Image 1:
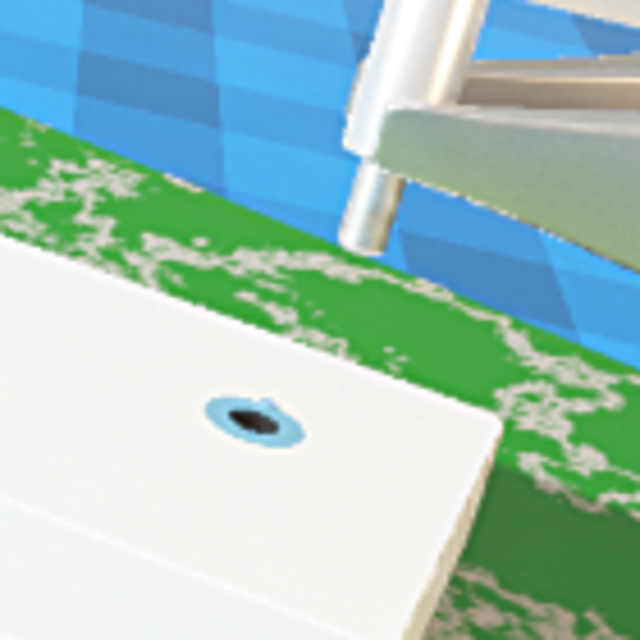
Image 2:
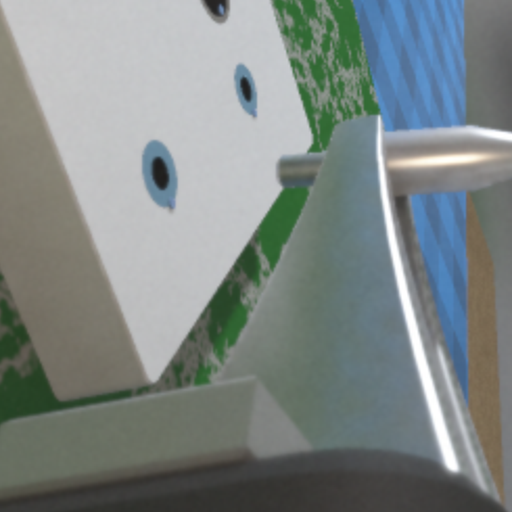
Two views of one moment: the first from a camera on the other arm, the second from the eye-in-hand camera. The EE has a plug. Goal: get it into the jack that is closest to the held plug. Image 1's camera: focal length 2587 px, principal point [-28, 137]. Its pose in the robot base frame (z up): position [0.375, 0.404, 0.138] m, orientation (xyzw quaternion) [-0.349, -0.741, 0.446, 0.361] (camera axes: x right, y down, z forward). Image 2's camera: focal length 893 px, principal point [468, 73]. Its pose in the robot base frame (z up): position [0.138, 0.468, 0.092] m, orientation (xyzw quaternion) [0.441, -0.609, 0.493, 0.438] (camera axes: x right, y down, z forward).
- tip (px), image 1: [359, 250]
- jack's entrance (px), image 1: [254, 421]
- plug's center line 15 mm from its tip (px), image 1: [399, 122]
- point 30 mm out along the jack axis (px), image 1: [326, 181]
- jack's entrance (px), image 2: [160, 173]
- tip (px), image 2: [279, 171]
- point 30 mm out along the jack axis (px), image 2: [323, 138]
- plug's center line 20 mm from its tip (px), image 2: [398, 163]
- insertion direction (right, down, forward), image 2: [-0.97, 0.21, 0.13]
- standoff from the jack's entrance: 23 mm
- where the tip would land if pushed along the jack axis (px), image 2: [152, 198]
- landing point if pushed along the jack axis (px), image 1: [304, 430]
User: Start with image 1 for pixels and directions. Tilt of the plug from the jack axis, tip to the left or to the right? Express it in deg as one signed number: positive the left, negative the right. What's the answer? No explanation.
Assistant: 0
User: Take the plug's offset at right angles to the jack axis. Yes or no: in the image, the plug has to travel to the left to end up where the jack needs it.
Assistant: Yes
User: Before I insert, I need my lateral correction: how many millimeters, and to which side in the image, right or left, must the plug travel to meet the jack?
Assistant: 6 mm, left
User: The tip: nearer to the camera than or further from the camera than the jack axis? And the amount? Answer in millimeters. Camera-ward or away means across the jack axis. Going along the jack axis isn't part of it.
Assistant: 2 mm further
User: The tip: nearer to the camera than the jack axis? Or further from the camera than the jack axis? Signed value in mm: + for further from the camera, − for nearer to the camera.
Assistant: 2
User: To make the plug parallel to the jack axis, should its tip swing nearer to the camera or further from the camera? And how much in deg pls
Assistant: 8° further
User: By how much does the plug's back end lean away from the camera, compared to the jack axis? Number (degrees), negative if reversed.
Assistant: 8
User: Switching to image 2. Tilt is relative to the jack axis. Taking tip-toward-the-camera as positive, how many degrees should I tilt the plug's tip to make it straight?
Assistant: -3 degrees
